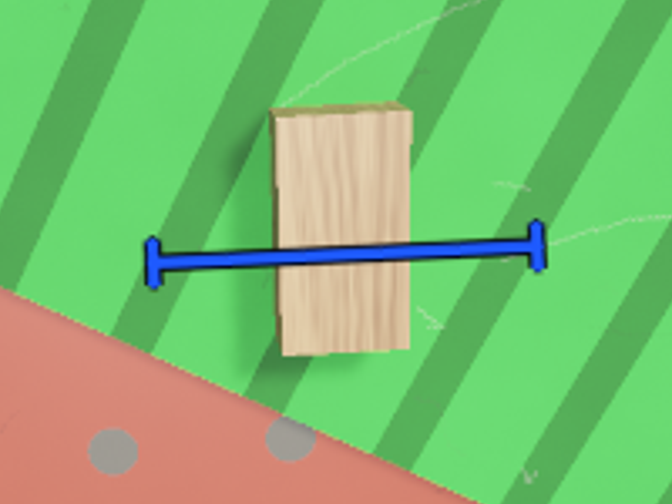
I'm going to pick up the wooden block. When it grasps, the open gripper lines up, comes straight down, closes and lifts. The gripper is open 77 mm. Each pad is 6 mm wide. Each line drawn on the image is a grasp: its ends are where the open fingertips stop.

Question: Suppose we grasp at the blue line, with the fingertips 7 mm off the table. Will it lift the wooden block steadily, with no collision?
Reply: Yes
